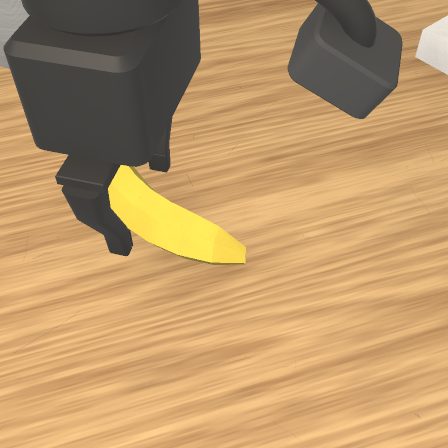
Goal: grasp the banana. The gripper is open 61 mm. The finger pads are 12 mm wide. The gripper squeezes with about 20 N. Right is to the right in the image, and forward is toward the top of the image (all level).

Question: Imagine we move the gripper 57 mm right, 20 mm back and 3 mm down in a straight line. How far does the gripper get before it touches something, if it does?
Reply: All the way
